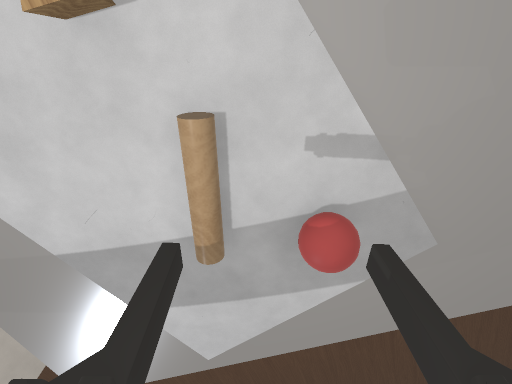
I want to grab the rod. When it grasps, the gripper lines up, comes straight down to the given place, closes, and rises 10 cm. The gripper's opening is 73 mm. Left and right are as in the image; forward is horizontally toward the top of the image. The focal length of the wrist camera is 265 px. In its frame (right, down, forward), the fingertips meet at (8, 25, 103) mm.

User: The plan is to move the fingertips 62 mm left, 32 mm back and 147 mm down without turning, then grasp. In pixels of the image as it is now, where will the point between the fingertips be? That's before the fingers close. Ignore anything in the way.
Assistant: (195, 176)

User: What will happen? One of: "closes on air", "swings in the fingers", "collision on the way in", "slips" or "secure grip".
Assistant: secure grip
